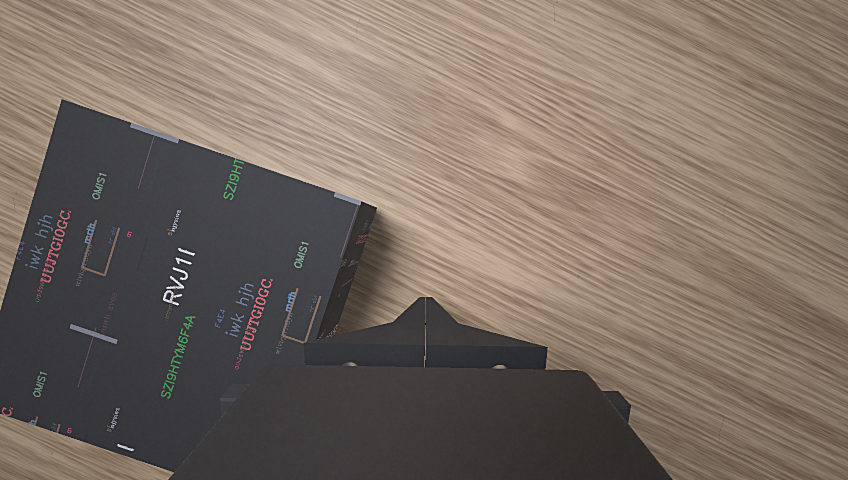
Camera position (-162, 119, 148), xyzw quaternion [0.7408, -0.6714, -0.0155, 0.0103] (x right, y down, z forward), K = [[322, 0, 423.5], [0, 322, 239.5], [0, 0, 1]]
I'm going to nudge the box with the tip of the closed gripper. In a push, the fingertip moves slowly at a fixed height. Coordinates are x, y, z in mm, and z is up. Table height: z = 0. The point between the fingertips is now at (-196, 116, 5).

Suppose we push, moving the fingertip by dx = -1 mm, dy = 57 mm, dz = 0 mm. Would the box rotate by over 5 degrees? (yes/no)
no

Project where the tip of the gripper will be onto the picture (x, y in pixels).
(299, 295)

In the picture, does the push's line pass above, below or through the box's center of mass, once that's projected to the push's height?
Through it
